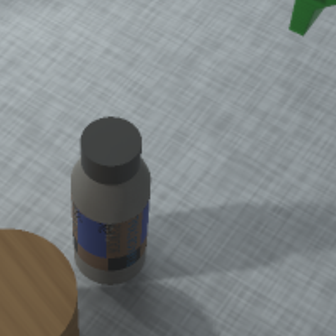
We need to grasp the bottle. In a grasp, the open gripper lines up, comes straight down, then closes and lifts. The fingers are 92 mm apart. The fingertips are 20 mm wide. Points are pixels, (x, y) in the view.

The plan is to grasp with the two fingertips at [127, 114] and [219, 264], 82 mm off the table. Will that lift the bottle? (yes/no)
no
